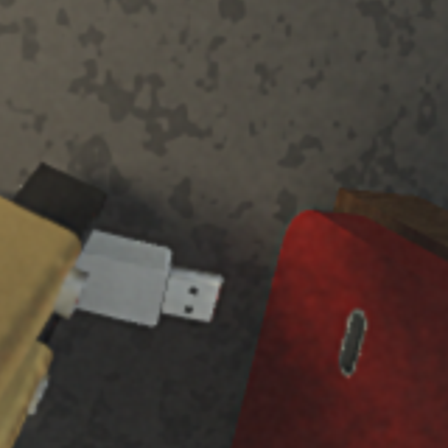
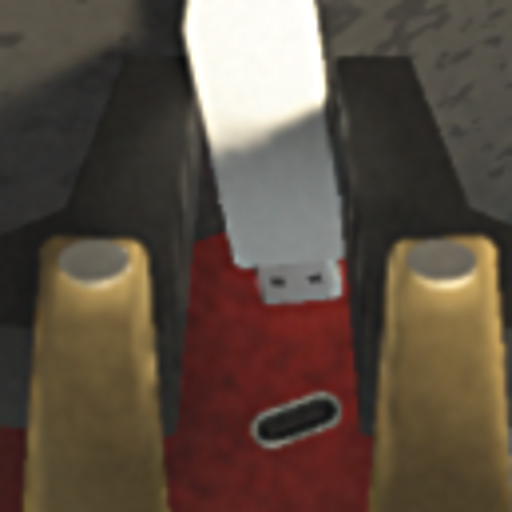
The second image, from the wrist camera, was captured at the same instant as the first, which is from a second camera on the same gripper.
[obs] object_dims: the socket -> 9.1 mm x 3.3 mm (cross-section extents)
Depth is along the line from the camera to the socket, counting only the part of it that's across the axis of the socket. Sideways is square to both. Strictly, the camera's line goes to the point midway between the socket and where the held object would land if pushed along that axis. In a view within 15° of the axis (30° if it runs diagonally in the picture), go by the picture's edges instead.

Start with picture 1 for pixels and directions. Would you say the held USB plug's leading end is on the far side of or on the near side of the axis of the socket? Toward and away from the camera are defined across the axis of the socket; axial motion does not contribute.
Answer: Far side

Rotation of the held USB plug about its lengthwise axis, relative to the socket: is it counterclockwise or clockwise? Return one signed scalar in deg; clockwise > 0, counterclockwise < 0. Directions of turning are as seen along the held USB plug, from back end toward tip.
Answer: 22

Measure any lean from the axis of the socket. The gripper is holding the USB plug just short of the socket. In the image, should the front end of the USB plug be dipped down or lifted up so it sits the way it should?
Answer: up

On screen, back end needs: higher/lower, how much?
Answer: Lower, 7°

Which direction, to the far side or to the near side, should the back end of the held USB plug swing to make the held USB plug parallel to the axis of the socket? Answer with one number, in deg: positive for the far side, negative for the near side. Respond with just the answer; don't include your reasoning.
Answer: -18
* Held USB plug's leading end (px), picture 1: x=216, y=299
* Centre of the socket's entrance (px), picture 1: x=352, y=342
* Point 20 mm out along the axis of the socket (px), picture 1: x=215, y=338
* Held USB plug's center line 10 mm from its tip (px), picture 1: x=141, y=283
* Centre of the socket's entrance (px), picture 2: x=297, y=420
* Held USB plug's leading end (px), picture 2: x=301, y=294
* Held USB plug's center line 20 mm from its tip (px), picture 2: x=272, y=144
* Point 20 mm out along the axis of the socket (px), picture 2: x=301, y=351
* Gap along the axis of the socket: 17.9 mm
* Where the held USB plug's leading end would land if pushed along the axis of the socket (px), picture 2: x=297, y=361
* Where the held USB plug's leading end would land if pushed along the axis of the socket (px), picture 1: x=333, y=306
